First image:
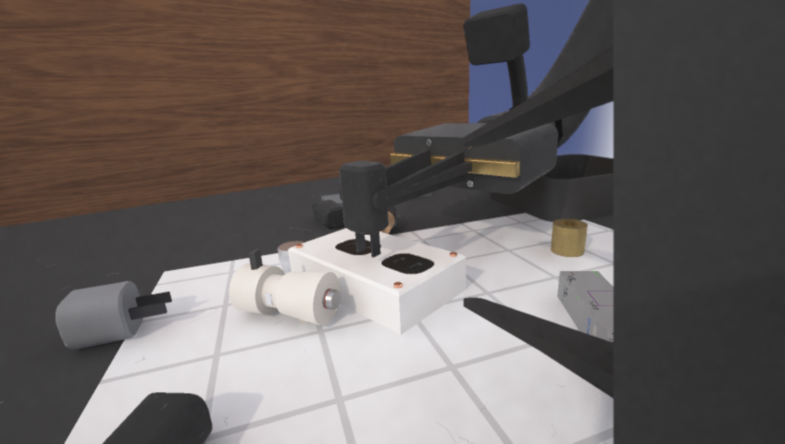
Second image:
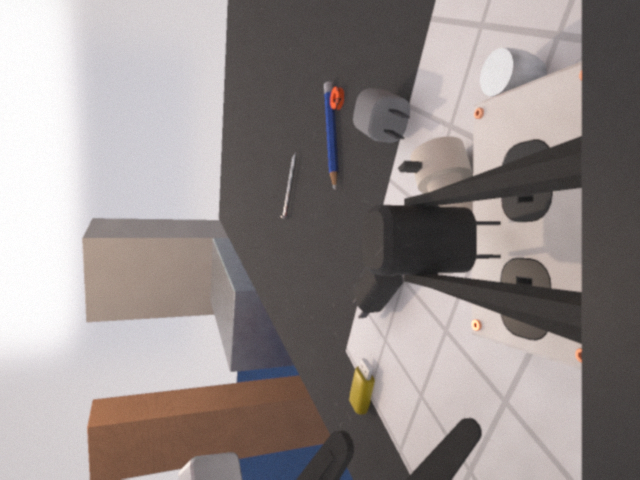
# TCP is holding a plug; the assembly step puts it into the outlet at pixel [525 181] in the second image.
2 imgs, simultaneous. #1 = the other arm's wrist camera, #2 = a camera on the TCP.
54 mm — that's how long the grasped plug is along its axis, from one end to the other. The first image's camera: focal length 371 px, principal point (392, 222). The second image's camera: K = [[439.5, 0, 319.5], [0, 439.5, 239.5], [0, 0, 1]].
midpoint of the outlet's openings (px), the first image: (358, 246)
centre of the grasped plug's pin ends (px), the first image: (368, 253)
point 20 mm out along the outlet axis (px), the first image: (355, 217)
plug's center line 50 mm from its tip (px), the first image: (362, 170)
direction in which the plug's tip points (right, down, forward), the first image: [0.05, 0.95, 0.31]
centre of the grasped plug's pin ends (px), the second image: (495, 239)
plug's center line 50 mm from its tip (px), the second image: (381, 240)
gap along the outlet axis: 4 mm
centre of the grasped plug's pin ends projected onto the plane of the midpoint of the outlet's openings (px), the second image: (503, 239)
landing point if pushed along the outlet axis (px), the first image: (369, 259)

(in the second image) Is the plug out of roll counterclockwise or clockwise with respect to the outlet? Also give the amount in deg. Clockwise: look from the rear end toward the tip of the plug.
counterclockwise, 1°

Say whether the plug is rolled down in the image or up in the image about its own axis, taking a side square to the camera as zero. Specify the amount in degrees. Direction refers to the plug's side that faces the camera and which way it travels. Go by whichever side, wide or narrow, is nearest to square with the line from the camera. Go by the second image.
0°

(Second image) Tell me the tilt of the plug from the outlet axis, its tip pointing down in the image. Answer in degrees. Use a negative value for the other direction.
0

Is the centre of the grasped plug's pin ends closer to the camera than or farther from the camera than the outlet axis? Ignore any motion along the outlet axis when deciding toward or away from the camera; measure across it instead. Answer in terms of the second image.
farther

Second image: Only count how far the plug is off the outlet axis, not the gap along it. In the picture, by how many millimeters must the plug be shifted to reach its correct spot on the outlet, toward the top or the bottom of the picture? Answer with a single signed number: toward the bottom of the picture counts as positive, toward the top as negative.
-22 mm

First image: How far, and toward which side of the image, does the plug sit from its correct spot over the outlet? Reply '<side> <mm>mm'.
right 6mm

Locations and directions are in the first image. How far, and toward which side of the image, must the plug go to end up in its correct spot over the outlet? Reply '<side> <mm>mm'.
left 6mm
